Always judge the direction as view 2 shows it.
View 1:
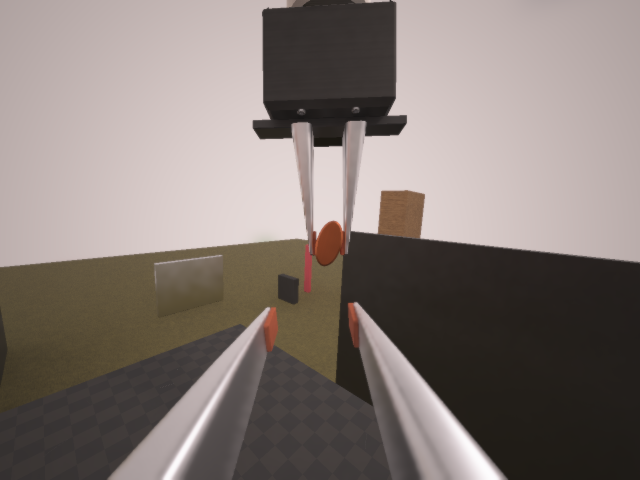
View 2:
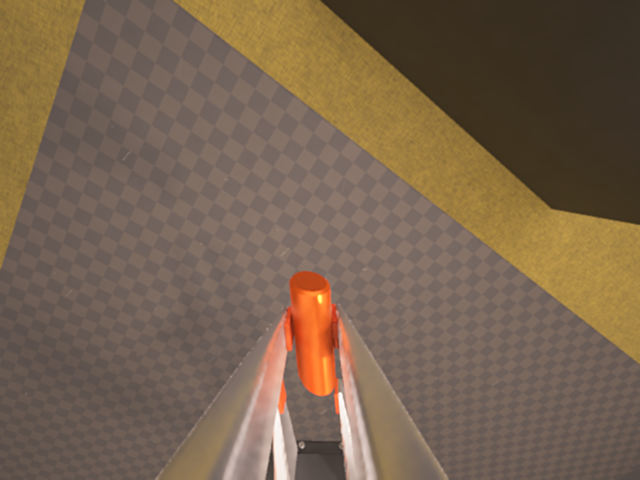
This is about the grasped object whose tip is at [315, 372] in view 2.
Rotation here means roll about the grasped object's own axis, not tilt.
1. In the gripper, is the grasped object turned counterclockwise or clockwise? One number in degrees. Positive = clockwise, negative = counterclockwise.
-16
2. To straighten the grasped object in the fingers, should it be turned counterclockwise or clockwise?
Clockwise
